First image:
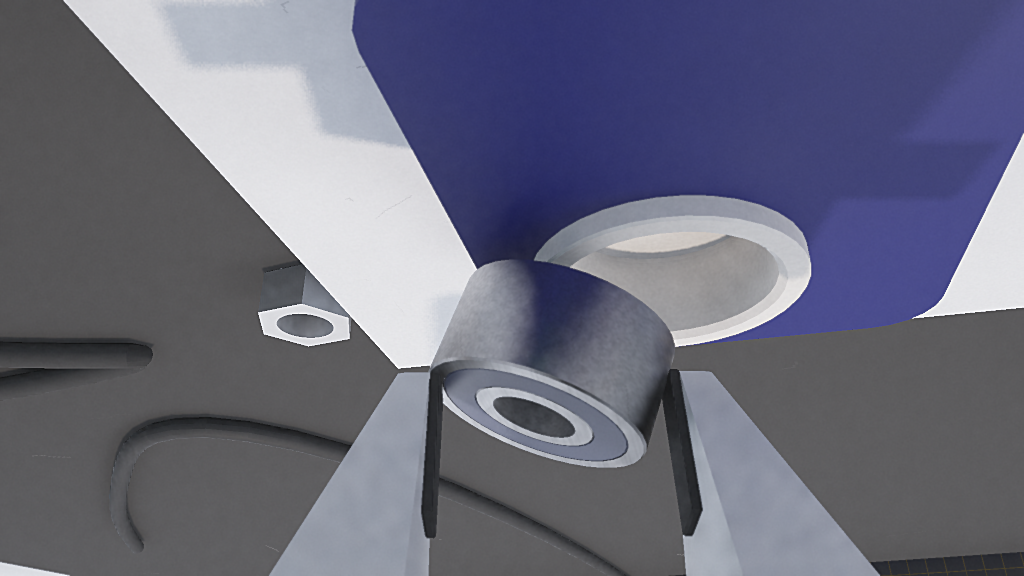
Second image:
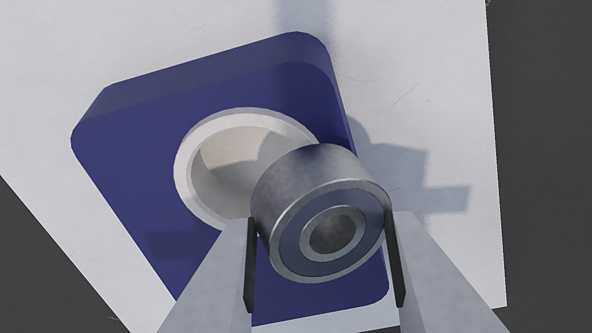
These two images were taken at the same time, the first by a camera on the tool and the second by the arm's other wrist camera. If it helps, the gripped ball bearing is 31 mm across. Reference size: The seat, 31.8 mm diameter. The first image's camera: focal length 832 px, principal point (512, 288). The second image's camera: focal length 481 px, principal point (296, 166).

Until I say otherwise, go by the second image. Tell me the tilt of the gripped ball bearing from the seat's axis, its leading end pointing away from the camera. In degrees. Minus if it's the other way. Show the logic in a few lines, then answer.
Leading end at (309, 196)
10 mm back along its center line: (324, 221)
If it were straight, that would be at (310, 223)
The difference has a component of 1.0 px toward the camera
At about 3.16 px/mm, that's 1.0 / 3.16 = 0.3 mm
Its back end leans asin(0.3 / 10) = 2° that way, so its leading end points away from the camera
Final answer: +2

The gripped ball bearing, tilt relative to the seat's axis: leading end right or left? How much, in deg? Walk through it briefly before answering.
Leading end at (309, 196)
10 mm back along its center line: (324, 221)
If it were straight, that would be at (310, 223)
The difference has a component of 14.6 px right
At about 4.23 px/mm, that's 14.6 / 4.23 = 3.5 mm
Its back end leans asin(3.5 / 10) = 20° that way, so its leading end points left
Final answer: 20° left

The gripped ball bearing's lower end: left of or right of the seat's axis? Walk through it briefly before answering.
Leading end at (309, 196), seat at (251, 181)
Gap along the axis ≈ 5.5 mm
Pushed straight in, it lands at (308, 182)
Its miss has a component of 57.6 px right
Scale that way ≈ 3.83 px/mm
Offset = 57.6 / 3.83 = 15.0 mm
Final answer: right
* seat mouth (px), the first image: (668, 293)
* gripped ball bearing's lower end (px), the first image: (568, 323)
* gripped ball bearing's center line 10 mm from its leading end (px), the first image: (545, 384)
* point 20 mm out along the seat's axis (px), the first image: (682, 423)
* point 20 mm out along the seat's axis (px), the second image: (244, 235)
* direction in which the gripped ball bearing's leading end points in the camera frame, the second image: [-0.34, -0.54, 0.77]
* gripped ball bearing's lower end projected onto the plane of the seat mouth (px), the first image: (566, 289)

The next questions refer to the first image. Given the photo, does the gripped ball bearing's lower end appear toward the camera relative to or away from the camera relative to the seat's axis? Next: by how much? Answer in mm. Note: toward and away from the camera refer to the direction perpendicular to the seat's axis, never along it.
3.5 mm toward
